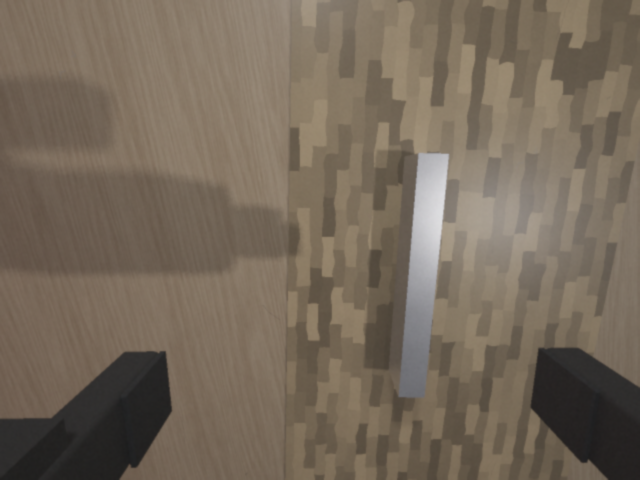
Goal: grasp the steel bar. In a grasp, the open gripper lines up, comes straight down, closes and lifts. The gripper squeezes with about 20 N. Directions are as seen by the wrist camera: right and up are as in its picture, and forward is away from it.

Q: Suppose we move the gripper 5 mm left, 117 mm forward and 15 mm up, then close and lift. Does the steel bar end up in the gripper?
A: No

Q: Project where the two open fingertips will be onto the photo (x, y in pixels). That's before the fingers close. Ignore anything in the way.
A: (243, 280) and (408, 279)
